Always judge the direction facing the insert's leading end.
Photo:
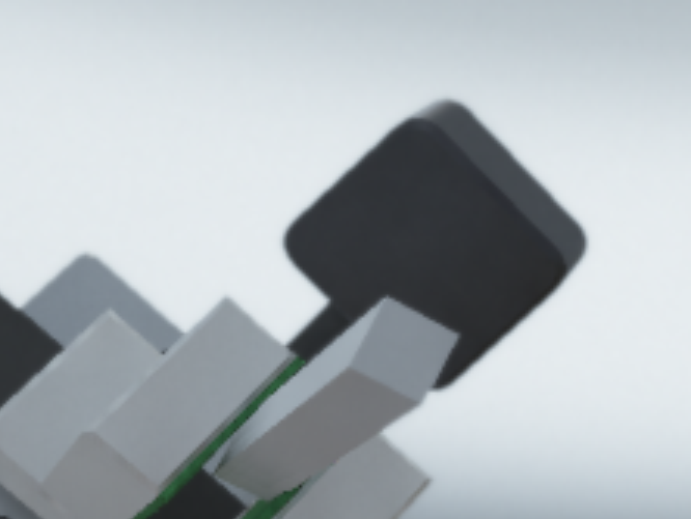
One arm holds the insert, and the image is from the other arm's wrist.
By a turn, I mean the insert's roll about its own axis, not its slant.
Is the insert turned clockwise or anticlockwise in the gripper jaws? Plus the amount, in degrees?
Anticlockwise, 15°
